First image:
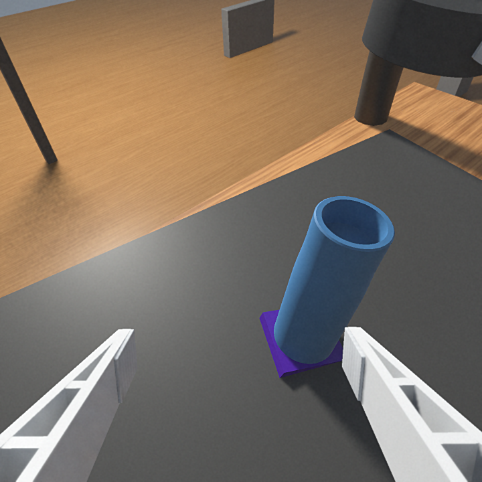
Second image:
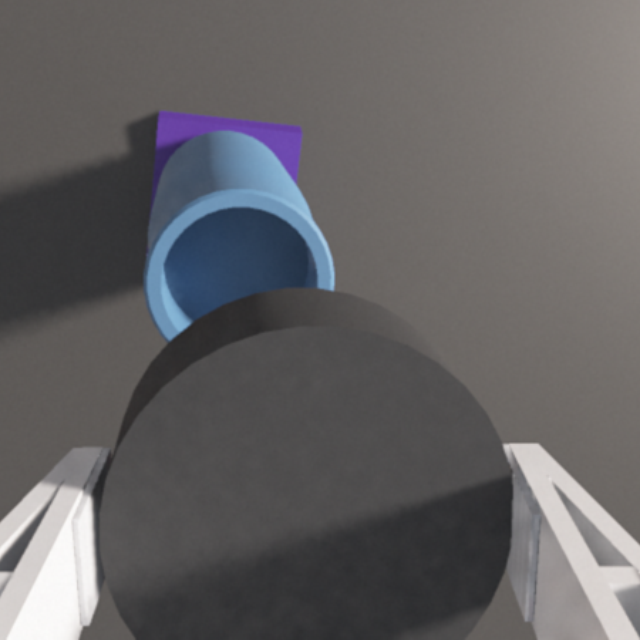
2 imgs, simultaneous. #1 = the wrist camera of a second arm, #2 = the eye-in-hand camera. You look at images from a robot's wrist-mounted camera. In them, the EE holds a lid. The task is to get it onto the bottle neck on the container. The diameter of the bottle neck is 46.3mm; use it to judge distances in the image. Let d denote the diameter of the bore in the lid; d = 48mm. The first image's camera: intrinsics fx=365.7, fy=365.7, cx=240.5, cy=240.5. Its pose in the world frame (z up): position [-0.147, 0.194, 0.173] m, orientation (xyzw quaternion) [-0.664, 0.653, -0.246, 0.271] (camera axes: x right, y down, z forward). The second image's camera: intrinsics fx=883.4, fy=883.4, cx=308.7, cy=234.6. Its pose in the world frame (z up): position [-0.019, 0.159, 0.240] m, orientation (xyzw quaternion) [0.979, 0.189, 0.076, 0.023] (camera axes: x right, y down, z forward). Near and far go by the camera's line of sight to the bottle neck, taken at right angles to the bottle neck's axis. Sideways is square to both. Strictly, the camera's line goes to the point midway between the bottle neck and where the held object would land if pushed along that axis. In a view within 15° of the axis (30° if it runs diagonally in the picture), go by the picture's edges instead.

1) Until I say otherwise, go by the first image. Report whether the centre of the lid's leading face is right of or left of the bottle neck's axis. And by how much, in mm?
1.6 mm left

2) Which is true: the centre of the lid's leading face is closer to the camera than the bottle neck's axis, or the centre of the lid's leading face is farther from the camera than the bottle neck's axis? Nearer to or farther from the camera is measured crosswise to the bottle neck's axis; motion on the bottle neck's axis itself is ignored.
farther

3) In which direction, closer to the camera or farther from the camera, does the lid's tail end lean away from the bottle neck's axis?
closer
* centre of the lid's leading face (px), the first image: (425, 50)
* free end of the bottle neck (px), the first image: (354, 220)
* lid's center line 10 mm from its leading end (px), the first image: (437, 22)
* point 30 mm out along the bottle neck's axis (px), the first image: (373, 176)
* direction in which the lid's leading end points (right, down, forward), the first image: [-0.08, 0.68, 0.73]
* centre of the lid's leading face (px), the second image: (297, 459)
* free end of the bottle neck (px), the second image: (240, 283)
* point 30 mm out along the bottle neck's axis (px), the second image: (247, 322)
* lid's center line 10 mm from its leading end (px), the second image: (304, 491)
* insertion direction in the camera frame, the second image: [-0.13, -0.21, 0.97]
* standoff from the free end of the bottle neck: 89.1 mm
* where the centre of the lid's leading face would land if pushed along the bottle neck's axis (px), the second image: (256, 291)
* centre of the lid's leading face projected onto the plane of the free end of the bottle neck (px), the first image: (353, 215)

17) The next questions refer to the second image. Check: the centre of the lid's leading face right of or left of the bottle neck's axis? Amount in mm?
3.4 mm right

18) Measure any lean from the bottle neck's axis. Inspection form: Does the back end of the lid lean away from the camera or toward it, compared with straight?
The back end leans 3° toward the camera.

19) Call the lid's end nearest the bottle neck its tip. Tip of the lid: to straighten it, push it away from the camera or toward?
Toward
